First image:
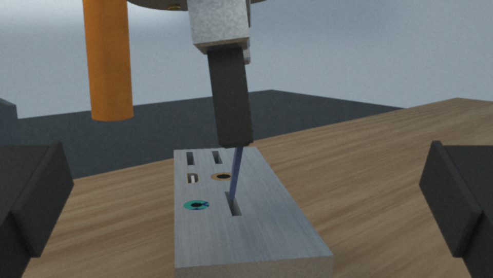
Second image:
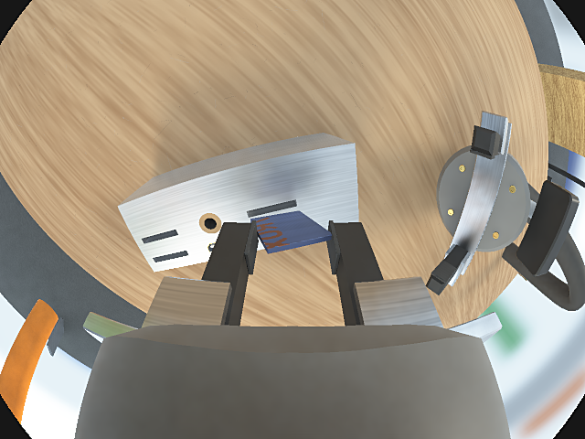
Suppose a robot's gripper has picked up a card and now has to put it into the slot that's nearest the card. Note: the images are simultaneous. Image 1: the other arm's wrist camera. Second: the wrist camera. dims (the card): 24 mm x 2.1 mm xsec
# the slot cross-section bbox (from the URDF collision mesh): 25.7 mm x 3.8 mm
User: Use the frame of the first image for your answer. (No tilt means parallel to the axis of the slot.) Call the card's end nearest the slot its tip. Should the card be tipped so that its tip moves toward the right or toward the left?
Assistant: Its tip should move toward the right.
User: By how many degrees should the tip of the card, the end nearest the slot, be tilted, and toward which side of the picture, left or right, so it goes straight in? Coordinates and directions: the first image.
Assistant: 9° to the right
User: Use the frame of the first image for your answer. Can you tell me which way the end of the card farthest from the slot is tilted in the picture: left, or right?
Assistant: Right
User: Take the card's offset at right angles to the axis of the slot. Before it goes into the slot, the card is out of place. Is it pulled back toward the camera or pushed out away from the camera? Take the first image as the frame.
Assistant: Pulled back
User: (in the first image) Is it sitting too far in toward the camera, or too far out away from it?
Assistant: Too far in toward the camera
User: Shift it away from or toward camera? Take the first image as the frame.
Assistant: Away
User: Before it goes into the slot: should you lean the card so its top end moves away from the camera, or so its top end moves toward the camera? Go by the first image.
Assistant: away
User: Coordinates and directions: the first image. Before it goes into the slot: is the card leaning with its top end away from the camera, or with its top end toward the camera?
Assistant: toward
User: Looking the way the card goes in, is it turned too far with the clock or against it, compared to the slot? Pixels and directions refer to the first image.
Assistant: With it
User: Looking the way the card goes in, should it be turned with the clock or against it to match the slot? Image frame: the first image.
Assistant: Against it
